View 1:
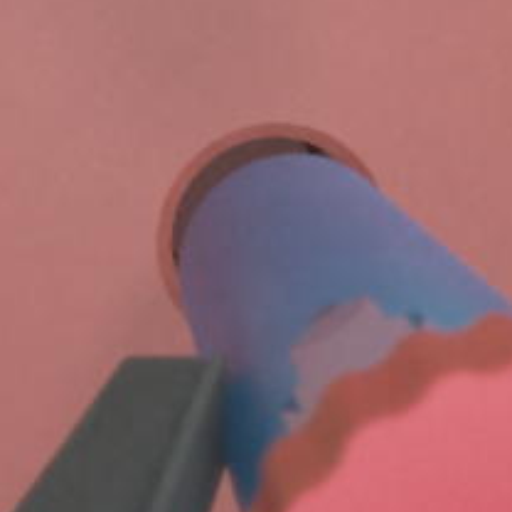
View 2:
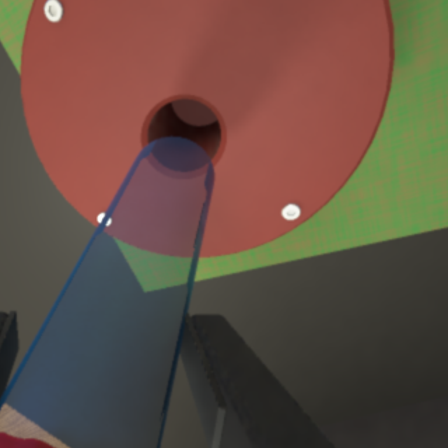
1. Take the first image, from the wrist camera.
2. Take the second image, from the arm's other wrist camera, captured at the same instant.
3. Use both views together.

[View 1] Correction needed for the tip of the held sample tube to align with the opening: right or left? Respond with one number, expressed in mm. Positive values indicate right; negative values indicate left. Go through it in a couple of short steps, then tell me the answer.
Tip at (290, 262), opening at (274, 238)
Gap along the axis ≈ 26.2 mm
Pushed straight in, it lands at (264, 230)
Its miss has a component of 10.4 px left
Scale that way ≈ 7.77 px/mm
Offset = 10.4 / 7.77 = 1.3 mm
So: 1.3

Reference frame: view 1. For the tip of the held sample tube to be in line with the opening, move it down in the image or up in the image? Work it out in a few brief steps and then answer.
Tip at (290, 262), opening at (274, 238)
Gap along the axis ≈ 26.2 mm
Pushed straight in, it lands at (264, 230)
Its miss has a component of 8.2 px up in the image
Scale that way ≈ 7.72 px/mm
Offset = 8.2 / 7.72 = 1.1 mm
So: down

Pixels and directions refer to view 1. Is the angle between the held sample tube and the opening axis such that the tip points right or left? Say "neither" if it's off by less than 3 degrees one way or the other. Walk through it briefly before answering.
Tip at (290, 262)
50 mm back along its center line: (359, 370)
If it were straight, that would be at (367, 356)
The difference has a component of 7.8 px left
At about 11.6 px/mm, that's 7.8 / 11.6 = 0.7 mm
Its tail end leans asin(0.7 / 50) = 1° that way, so its tip points right
So: neither

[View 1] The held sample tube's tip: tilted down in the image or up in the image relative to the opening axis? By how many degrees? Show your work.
Tip at (290, 262)
50 mm back along its center line: (359, 370)
If it were straight, that would be at (367, 356)
The difference has a component of 14.0 px down in the image
At about 11.73 px/mm, that's 14.0 / 11.73 = 1.2 mm
Its tail end leans asin(1.2 / 50) = 1° that way, so its tip points up in the image
So: up, 1 degree

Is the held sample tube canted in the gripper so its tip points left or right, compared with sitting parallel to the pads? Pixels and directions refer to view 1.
left

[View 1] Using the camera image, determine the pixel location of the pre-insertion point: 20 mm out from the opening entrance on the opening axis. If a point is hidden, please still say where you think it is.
(295, 262)

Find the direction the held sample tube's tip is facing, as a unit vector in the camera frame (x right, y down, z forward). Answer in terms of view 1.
[-0.28, 0.00, 0.96]

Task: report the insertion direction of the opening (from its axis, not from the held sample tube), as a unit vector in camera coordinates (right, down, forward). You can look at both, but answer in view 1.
[-0.29, 0.02, 0.96]

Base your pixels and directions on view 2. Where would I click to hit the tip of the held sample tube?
(172, 177)

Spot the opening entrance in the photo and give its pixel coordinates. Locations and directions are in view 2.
(182, 139)

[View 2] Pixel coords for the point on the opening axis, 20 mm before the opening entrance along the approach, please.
(172, 164)

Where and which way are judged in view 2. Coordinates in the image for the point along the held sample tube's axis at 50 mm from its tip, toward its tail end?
(135, 274)

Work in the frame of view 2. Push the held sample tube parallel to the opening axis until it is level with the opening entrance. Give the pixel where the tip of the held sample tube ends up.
(185, 143)

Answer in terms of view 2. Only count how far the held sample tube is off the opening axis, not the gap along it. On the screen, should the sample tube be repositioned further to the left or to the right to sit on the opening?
It should be repositioned further to the left.

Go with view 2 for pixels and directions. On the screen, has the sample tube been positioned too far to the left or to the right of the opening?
It has been positioned too far to the right.
